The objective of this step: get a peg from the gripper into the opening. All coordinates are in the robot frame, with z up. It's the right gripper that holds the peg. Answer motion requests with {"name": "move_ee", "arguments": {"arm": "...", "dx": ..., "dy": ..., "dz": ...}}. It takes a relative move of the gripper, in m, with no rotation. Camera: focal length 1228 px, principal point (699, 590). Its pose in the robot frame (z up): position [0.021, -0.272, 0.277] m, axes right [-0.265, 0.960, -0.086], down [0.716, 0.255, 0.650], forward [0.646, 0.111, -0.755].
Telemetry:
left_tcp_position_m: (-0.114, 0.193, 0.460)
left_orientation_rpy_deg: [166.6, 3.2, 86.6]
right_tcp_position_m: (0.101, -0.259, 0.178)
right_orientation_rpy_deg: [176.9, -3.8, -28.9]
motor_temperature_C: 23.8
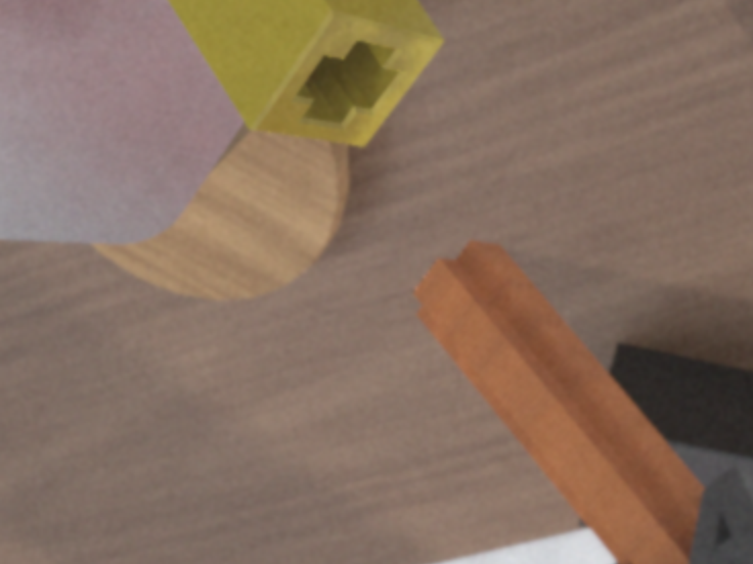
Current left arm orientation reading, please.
[166.6, 3.2, 86.6]

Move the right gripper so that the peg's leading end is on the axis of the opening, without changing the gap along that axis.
{"name": "move_ee", "arguments": {"arm": "right", "dx": 0.001, "dy": 0.002, "dz": -0.002}}
